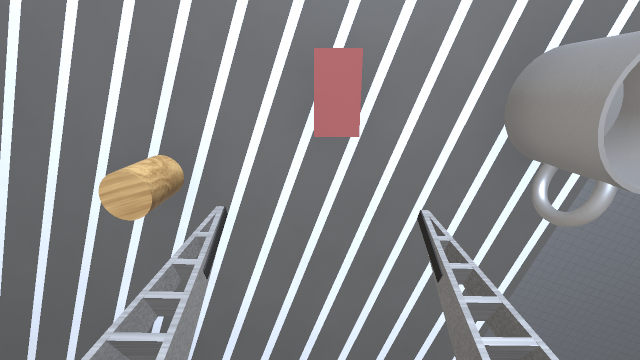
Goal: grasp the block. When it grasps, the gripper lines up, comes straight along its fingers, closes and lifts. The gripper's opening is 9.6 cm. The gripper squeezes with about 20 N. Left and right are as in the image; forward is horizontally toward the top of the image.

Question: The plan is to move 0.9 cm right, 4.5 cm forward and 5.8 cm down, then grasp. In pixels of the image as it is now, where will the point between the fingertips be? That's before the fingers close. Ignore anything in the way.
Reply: (336, 112)

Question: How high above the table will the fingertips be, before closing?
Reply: 3.9 cm

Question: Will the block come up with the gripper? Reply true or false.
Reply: false

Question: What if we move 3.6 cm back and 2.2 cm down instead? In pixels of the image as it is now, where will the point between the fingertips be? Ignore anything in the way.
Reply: (322, 252)

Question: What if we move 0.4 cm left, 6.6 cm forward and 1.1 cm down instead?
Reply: (315, 72)

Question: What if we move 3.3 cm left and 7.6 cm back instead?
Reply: (264, 334)

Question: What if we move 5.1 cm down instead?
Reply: (321, 181)
